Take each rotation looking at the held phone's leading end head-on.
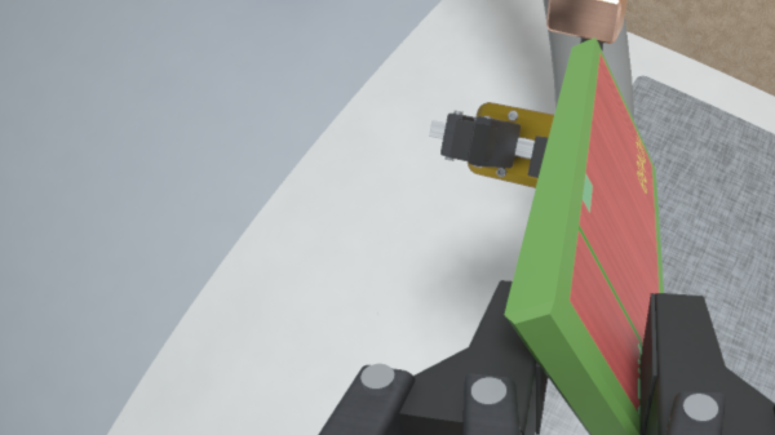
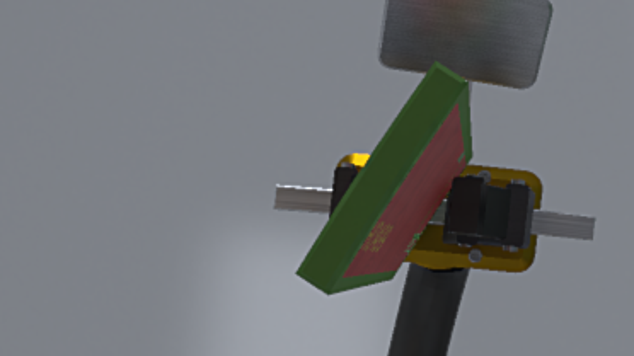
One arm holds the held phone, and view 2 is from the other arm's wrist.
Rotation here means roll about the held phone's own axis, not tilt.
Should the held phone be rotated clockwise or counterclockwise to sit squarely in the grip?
counterclockwise
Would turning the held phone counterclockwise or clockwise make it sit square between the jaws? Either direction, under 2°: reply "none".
counterclockwise
